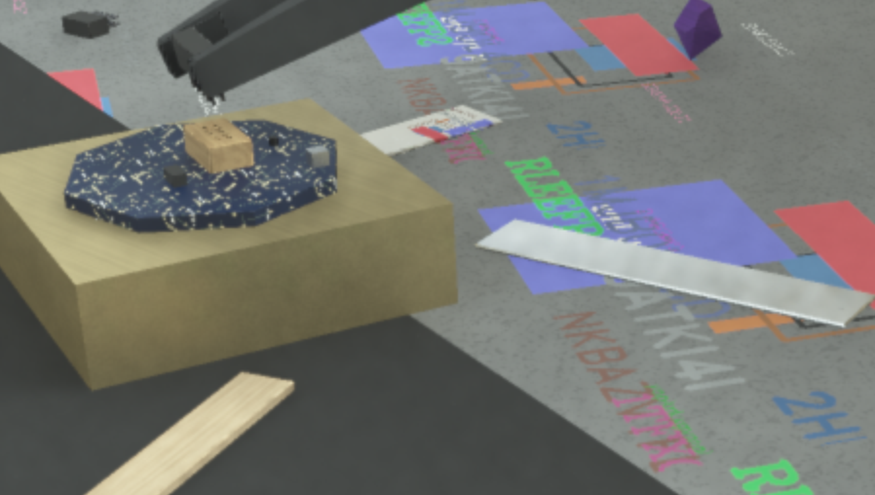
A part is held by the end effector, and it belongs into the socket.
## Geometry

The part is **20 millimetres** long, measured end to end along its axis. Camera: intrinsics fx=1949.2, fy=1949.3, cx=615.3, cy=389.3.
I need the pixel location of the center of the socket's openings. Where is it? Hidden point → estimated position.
[216, 132]
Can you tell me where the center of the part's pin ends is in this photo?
[208, 93]
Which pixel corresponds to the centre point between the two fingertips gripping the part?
[181, 70]
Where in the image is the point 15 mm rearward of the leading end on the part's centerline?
[198, 55]
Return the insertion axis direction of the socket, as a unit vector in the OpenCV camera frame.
[0.01, 0.89, 0.46]
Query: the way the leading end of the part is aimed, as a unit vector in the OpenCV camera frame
[0.09, 0.72, 0.69]
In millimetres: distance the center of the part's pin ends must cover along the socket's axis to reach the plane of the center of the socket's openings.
11.8 mm
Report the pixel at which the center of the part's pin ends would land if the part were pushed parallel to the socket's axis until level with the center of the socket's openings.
[212, 127]
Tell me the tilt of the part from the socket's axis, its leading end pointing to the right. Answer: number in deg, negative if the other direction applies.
8
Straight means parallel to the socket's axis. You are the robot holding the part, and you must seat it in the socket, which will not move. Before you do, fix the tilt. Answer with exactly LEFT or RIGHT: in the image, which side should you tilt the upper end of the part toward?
RIGHT
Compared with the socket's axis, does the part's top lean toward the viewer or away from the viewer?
toward
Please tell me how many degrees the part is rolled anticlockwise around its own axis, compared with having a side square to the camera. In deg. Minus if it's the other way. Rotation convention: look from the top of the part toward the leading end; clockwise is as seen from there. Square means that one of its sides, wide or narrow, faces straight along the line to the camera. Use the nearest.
19
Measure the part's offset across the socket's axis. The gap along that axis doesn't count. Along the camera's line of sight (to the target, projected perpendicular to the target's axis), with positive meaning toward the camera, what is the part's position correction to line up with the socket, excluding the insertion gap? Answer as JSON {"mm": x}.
{"mm": 5.2}
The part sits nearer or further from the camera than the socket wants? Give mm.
Further, 5.2 mm.
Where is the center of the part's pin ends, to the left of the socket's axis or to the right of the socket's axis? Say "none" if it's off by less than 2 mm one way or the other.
none
